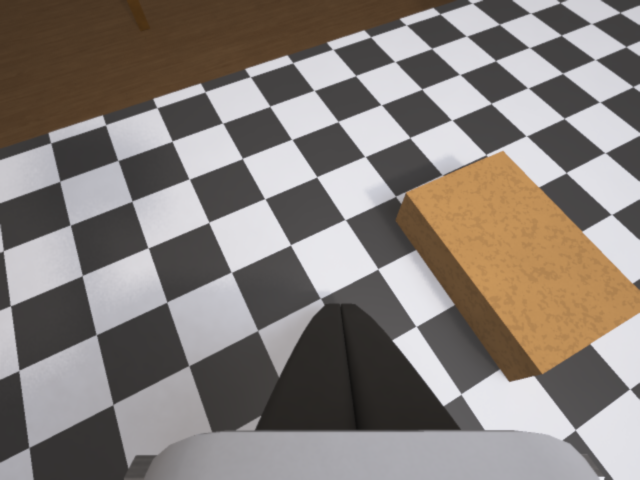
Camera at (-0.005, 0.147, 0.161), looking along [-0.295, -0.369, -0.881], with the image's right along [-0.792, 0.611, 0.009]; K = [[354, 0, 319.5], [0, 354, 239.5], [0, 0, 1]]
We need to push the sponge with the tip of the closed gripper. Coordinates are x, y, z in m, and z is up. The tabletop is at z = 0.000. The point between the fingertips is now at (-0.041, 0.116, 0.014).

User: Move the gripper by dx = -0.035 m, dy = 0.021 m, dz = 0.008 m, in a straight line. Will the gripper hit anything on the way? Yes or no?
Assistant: No
